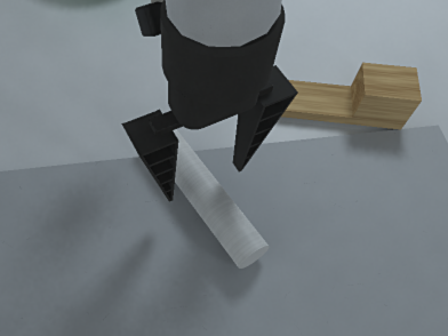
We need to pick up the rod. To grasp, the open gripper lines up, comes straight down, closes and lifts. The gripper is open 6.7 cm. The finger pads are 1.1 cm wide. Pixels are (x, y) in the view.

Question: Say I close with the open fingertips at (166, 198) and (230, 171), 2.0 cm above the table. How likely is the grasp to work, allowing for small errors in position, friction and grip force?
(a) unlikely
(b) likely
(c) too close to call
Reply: c
